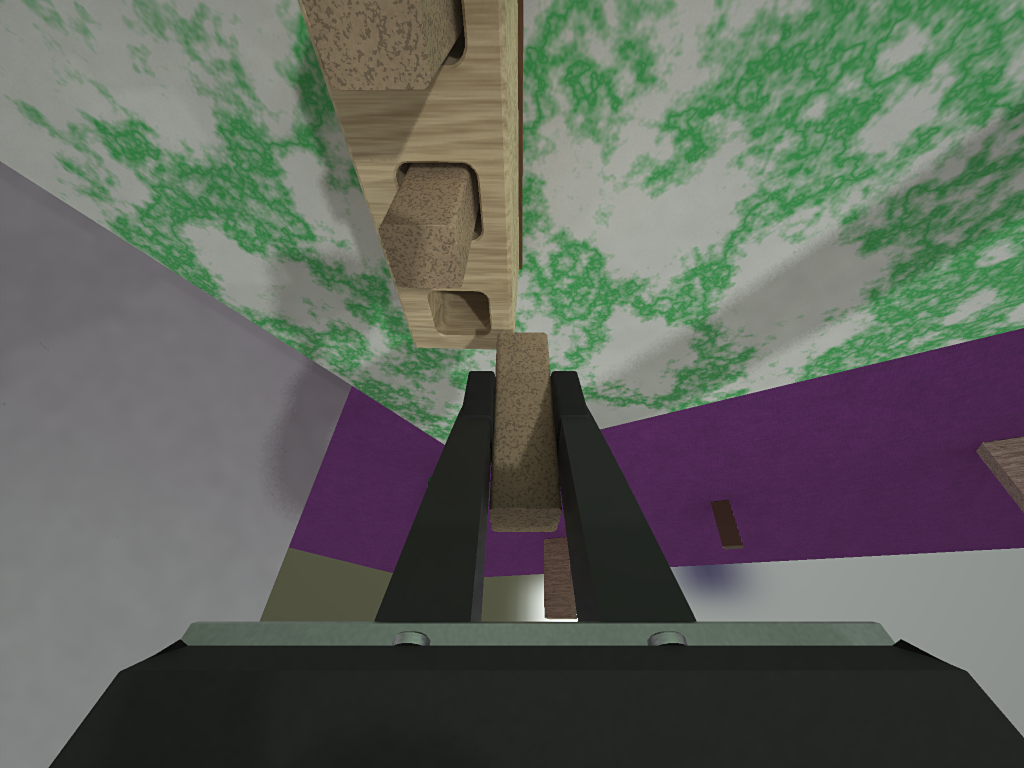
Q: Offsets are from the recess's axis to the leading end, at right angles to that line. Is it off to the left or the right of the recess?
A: right

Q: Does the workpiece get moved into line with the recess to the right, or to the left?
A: left

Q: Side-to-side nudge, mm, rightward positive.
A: -25.3 mm

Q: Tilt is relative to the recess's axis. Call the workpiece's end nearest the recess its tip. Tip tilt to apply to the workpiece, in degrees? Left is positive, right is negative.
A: -2.4°

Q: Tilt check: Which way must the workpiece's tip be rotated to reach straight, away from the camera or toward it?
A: The tip must be rotated 3.0° toward the camera.

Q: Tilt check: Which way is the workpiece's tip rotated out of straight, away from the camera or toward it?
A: The tip is rotated 3.0° away from the camera.

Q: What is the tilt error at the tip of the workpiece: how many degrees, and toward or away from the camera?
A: 3.0° away from the camera
